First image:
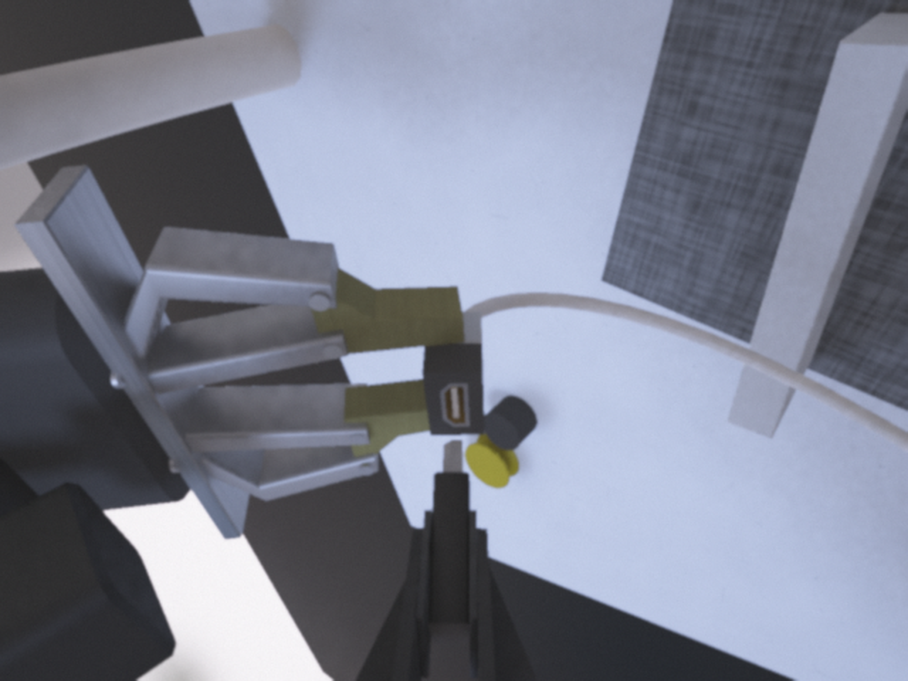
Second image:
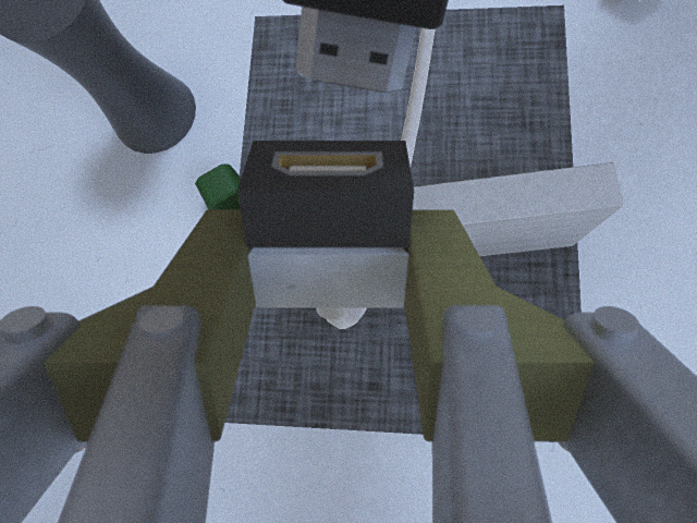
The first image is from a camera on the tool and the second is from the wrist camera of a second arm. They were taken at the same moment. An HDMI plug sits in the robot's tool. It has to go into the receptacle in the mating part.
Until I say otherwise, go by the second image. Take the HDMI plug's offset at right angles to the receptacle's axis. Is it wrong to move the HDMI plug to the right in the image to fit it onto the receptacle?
Yes
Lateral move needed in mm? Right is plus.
-3 mm
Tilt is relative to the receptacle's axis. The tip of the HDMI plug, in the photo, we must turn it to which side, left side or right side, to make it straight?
right
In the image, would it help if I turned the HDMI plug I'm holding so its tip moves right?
Yes
